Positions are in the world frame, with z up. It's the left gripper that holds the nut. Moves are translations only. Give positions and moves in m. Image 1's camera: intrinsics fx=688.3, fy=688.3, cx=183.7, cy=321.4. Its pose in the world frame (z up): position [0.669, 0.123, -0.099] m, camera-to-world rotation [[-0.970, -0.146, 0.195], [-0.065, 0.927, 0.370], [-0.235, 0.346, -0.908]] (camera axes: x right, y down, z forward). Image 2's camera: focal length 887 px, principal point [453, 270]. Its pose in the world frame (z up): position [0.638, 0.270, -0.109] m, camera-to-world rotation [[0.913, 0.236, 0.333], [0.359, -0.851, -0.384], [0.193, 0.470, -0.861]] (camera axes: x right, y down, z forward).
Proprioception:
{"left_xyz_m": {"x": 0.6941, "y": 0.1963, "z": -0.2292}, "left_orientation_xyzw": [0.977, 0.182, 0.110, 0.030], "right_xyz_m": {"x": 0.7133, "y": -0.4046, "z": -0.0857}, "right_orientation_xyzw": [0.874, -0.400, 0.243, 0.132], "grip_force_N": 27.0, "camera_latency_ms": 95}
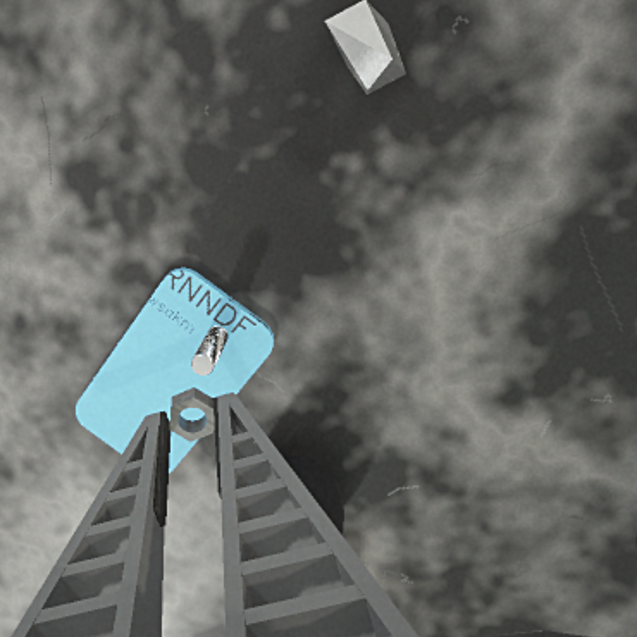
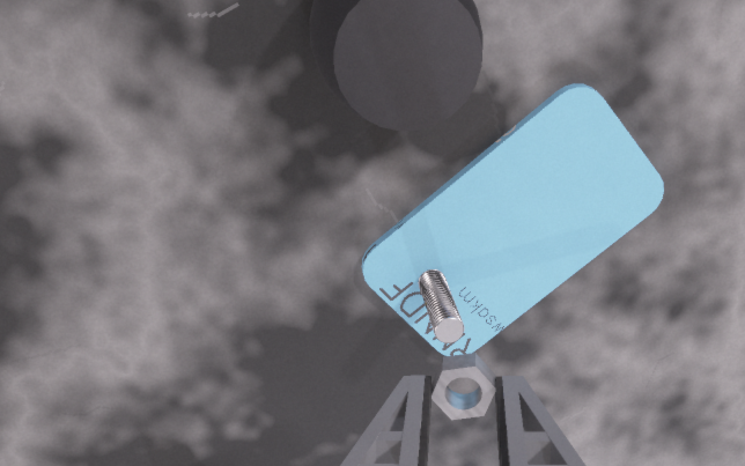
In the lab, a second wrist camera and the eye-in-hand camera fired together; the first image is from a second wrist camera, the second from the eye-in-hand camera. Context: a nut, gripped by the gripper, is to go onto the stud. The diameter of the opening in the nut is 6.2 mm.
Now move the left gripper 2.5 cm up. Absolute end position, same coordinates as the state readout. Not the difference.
{"x": 0.6941, "y": 0.1963, "z": -0.2042}
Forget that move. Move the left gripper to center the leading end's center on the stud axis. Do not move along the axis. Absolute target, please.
{"x": 0.6961, "y": 0.1945, "z": -0.2292}
